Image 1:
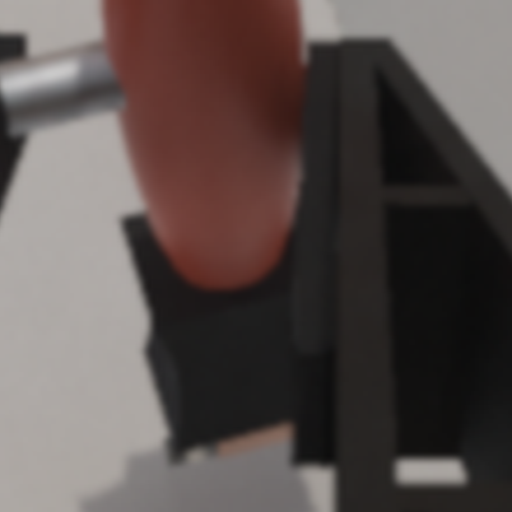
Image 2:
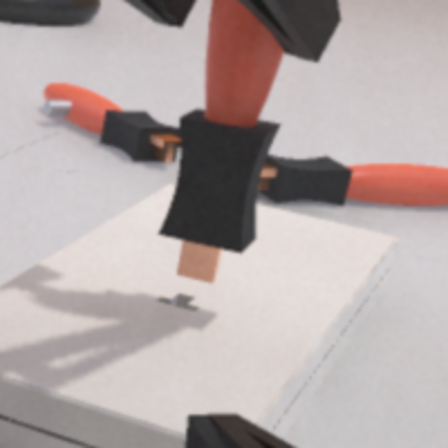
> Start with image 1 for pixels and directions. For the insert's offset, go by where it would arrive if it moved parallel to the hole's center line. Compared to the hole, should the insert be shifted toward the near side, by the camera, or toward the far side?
Toward the far side, 2.7 mm.
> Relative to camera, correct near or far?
Far
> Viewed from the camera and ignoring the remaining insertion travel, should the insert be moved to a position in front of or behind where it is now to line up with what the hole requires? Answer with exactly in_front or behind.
behind
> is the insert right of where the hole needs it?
yes
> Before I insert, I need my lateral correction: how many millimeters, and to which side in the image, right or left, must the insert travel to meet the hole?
2.8 mm, left
